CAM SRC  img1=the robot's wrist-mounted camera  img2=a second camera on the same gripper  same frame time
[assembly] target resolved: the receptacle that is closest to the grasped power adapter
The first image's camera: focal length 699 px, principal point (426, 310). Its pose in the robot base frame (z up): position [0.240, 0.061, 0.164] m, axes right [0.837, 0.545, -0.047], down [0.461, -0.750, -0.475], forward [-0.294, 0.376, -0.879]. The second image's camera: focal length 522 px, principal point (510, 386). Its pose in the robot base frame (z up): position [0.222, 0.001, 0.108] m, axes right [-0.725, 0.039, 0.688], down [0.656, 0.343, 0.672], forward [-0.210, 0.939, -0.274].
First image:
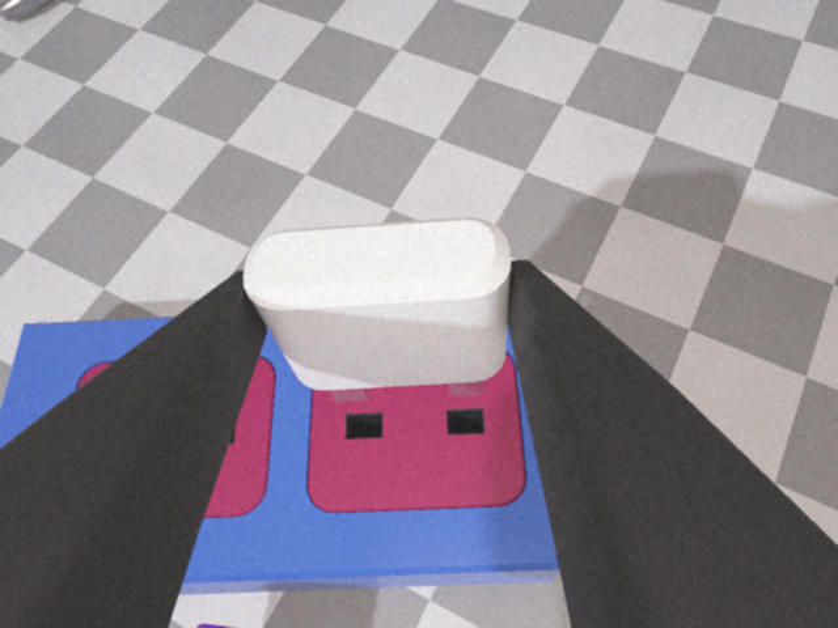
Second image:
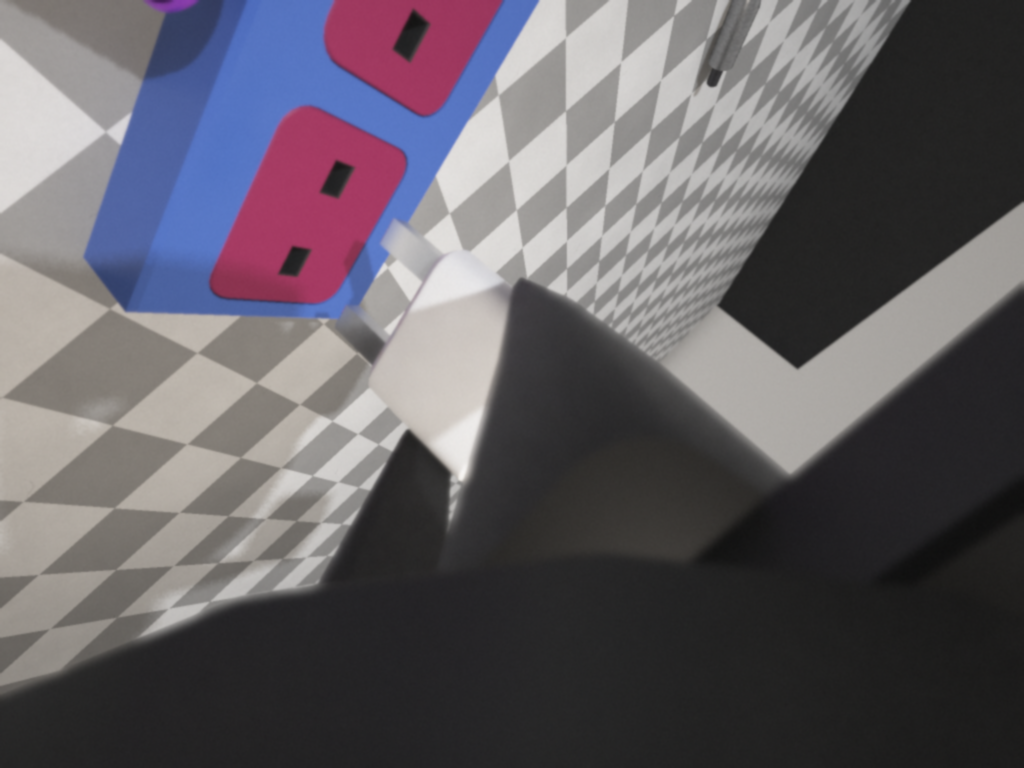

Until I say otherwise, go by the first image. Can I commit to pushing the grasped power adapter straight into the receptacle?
Yes. It's lined up and straight, so guide it straight in.
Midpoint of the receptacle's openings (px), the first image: (414, 423)
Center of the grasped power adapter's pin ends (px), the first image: (409, 389)
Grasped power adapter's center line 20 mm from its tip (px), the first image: (397, 344)
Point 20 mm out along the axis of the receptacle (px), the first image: (408, 389)
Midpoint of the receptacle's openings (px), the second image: (315, 222)
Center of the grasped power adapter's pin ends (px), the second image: (367, 274)
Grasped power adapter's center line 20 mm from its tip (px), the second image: (428, 331)
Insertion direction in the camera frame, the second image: [-0.69, -0.67, 0.27]
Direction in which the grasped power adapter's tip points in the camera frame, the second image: [-0.71, -0.65, 0.28]
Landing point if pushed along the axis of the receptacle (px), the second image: (315, 222)
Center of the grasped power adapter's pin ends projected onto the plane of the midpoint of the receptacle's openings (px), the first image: (415, 423)
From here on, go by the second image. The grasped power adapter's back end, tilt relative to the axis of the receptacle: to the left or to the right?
Right
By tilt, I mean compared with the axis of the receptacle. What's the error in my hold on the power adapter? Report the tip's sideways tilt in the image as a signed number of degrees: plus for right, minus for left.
-2°
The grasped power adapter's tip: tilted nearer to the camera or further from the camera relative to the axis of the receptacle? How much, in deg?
0°
